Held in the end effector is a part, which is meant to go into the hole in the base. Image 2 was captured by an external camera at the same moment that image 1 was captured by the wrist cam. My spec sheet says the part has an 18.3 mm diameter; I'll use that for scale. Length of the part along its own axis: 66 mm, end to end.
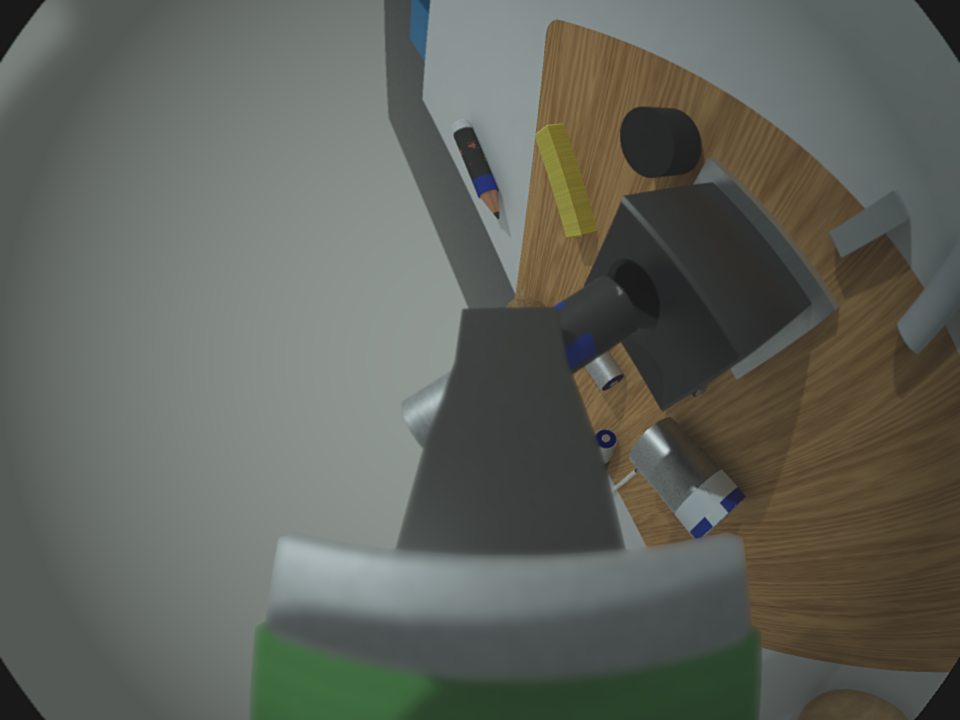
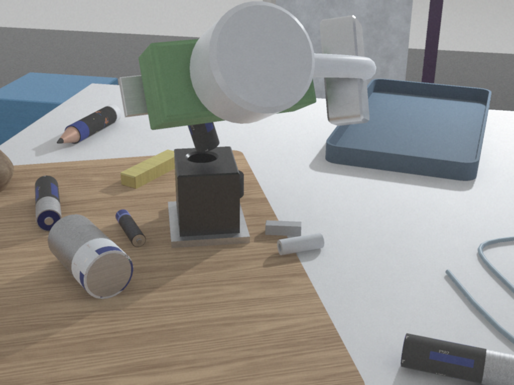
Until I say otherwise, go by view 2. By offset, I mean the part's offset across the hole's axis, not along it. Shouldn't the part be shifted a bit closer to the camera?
No
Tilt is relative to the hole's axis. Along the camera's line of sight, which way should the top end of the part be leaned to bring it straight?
Away from the camera
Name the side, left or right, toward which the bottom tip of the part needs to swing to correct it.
left
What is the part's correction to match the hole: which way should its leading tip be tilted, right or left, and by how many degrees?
Left, 15 degrees
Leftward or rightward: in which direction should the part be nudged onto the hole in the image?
Leftward
